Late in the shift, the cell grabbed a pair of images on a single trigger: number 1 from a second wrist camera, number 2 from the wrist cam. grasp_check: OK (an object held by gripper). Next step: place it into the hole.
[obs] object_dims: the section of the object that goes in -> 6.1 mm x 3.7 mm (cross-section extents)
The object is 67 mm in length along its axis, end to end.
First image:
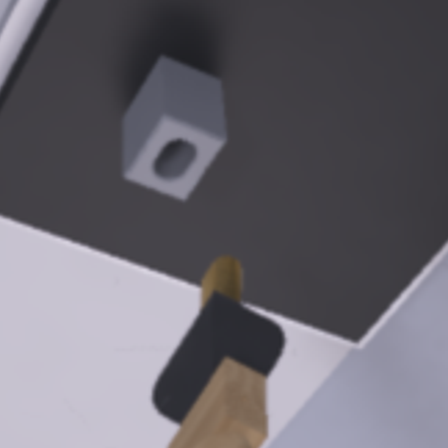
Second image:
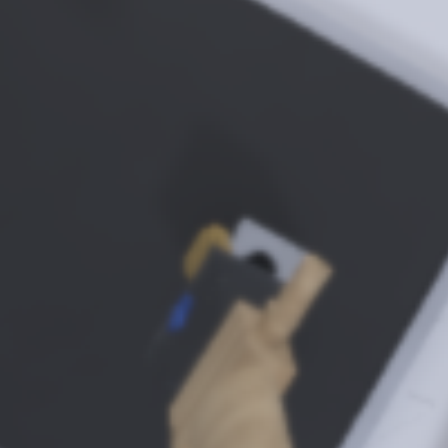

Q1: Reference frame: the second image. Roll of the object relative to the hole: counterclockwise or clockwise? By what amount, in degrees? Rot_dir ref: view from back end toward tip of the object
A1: 1° clockwise

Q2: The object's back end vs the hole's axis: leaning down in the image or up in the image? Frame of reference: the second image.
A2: Down

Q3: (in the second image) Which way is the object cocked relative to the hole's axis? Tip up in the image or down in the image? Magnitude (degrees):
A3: 18° up

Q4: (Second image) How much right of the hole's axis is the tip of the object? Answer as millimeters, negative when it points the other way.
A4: -5.0

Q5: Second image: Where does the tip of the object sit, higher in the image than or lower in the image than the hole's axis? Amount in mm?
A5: 3.9 mm higher

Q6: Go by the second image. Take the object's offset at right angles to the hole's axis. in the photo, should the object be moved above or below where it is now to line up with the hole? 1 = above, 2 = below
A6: 2

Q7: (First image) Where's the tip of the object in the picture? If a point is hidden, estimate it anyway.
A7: (221, 276)

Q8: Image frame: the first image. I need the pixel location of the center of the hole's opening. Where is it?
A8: (174, 160)

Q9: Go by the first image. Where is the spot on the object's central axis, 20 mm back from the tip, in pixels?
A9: (218, 357)

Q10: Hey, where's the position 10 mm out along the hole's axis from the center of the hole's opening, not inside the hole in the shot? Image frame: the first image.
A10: (177, 210)

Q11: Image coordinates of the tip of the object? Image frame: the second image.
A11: (208, 251)

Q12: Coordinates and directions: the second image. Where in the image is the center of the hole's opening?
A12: (253, 278)

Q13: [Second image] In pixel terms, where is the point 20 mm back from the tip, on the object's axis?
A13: (219, 320)

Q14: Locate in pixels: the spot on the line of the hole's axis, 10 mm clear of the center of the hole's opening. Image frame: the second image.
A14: (253, 283)

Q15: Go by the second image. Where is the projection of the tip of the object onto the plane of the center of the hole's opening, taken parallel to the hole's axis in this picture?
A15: (211, 246)

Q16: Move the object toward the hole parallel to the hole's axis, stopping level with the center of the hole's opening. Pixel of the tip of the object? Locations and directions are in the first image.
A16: (213, 181)

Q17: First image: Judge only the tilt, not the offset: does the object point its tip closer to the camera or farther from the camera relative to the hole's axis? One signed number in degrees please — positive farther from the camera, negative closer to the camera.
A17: 18

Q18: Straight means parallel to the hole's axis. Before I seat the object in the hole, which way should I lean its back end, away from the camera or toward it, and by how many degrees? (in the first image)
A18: Away from the camera, by 18 degrees.
